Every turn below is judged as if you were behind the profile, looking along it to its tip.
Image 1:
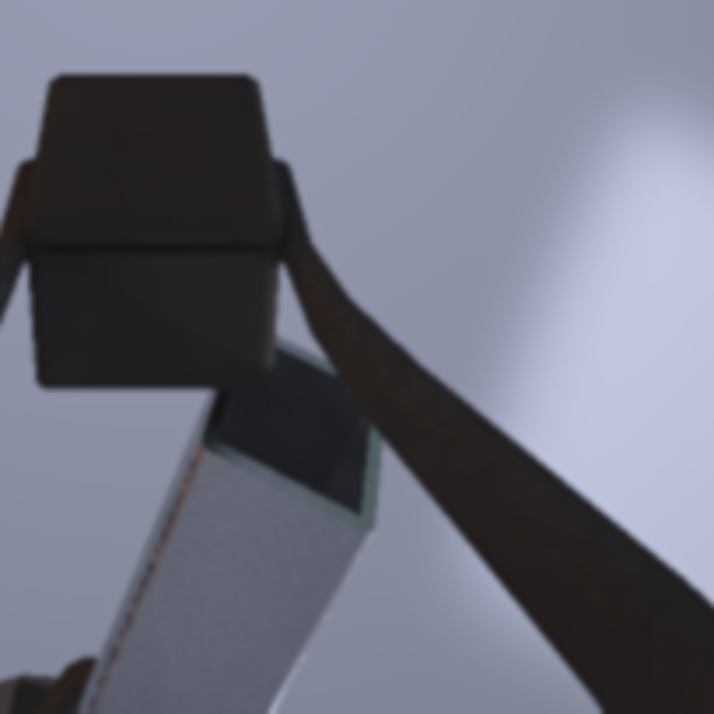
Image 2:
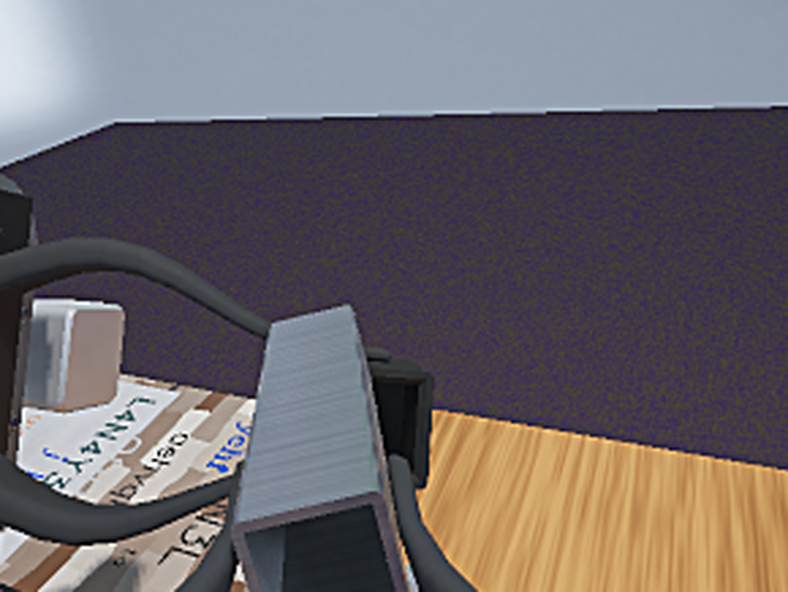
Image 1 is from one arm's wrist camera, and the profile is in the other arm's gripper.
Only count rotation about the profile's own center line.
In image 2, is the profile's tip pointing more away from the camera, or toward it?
away
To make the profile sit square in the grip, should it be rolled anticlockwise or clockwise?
clockwise
